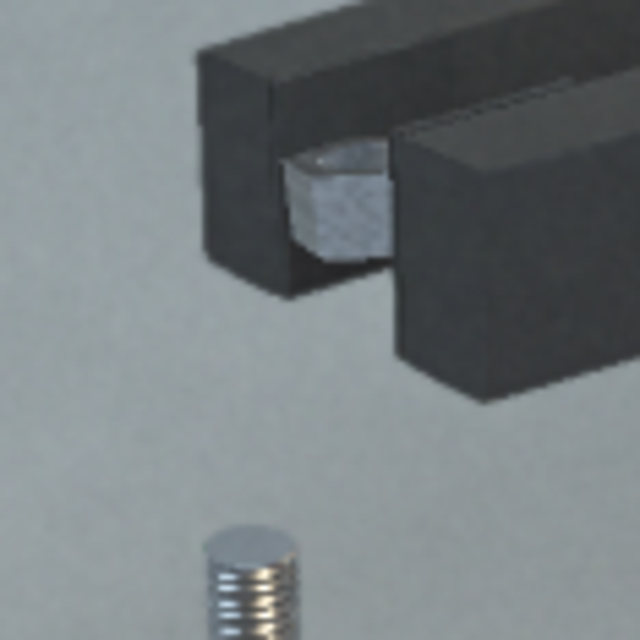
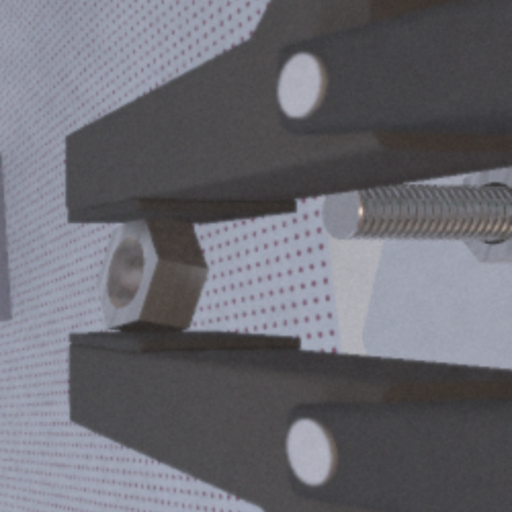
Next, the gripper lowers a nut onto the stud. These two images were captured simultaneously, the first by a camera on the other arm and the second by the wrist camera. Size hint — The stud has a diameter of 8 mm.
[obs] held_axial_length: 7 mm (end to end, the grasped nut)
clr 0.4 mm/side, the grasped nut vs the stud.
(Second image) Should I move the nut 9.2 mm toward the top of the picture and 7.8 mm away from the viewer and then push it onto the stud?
Not yet. Swing the nut's tail end 10 deg toward the bottom of the picture, pivoting on its leading end. Then make that move, and push it straight on.
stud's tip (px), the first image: [250, 544]
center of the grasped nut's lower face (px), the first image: [385, 237]
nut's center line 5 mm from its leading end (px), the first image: [377, 176]
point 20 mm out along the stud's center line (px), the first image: [241, 326]
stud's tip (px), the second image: [340, 211]
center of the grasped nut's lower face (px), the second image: [175, 282]
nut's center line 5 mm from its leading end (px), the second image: [138, 275]
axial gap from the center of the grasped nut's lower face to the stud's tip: 29.1 mm
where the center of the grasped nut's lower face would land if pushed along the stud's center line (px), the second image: [382, 281]
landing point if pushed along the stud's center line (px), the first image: [394, 564]
